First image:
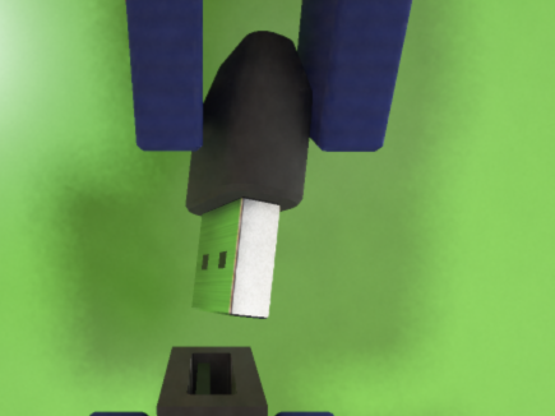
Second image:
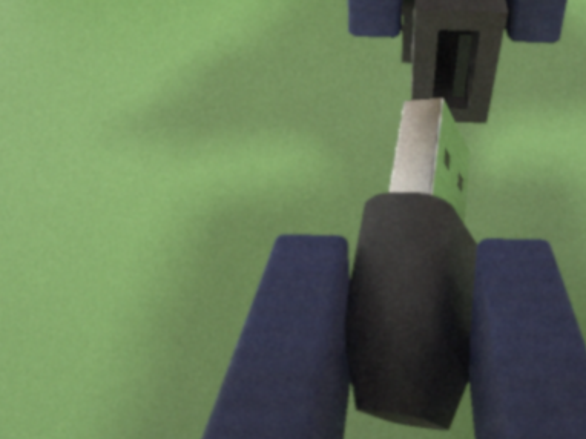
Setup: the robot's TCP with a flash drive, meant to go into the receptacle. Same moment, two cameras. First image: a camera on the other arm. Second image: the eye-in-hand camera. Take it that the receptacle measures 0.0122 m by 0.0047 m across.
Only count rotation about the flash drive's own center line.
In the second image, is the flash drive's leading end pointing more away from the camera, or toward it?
Away

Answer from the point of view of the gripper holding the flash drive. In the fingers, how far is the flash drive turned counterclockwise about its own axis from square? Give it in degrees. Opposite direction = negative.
19.7
